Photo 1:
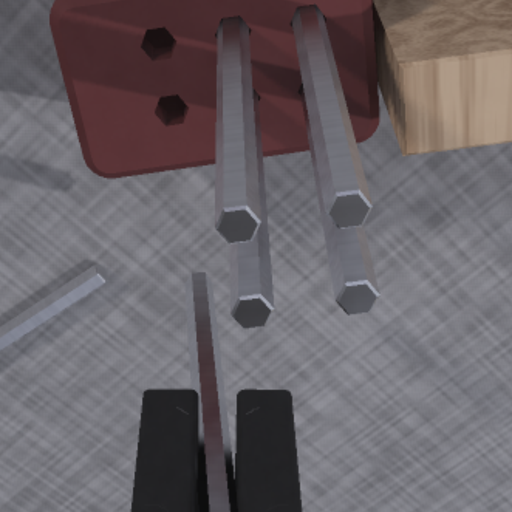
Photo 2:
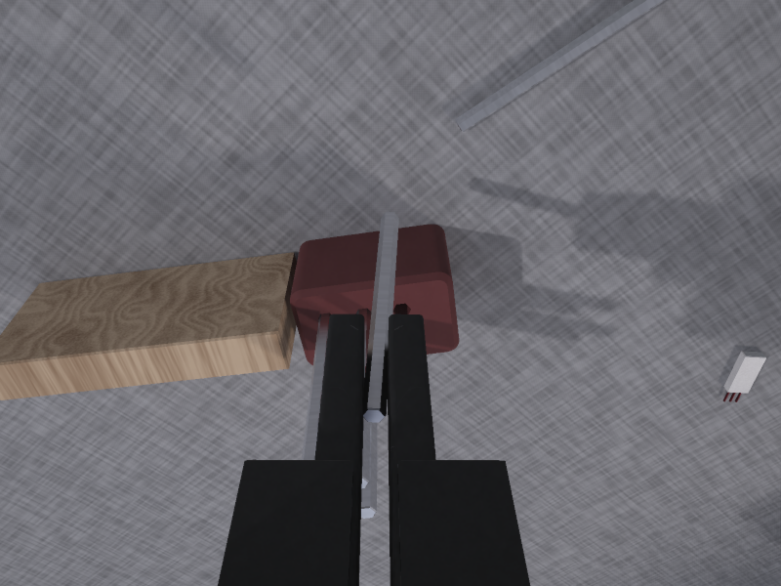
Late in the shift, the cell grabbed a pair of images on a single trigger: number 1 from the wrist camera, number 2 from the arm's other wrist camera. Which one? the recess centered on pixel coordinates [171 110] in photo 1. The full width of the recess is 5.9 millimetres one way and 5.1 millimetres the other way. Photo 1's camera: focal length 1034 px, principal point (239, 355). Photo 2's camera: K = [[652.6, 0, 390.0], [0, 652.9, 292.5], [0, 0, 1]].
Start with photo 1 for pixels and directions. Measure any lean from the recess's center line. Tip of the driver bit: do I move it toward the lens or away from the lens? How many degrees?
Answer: Toward the lens, 6°
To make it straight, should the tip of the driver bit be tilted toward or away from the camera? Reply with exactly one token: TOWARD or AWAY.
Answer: TOWARD
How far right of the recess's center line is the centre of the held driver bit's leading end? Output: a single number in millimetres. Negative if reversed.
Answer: 6.6
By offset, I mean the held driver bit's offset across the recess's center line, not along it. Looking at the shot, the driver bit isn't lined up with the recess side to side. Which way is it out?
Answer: Right
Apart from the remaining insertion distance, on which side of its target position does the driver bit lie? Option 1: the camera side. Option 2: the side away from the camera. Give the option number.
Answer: 2
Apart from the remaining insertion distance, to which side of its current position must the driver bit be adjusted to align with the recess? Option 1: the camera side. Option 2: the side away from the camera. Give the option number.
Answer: 1
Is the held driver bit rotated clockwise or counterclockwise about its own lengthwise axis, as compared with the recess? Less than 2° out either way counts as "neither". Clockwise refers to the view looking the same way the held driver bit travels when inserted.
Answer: Clockwise
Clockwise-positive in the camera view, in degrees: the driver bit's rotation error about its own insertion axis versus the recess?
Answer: 9°
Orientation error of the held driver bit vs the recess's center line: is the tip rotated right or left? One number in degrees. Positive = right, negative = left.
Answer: -3
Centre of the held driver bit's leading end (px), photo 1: (198, 282)
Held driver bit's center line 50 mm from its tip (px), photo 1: (211, 434)
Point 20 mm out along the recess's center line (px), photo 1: (166, 160)
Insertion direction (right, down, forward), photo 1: [-0.01, -0.57, 0.82]
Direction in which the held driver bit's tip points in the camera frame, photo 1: [-0.07, -0.49, 0.87]
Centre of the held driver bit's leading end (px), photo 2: (390, 217)
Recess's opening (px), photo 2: (401, 310)
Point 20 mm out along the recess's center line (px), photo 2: (403, 351)
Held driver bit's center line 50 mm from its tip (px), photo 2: (379, 341)
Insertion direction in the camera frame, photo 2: [-0.01, -0.57, 0.82]
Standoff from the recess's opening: 0.4 mm
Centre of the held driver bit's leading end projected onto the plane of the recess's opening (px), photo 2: (390, 216)
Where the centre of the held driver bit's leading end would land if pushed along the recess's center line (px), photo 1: (198, 281)
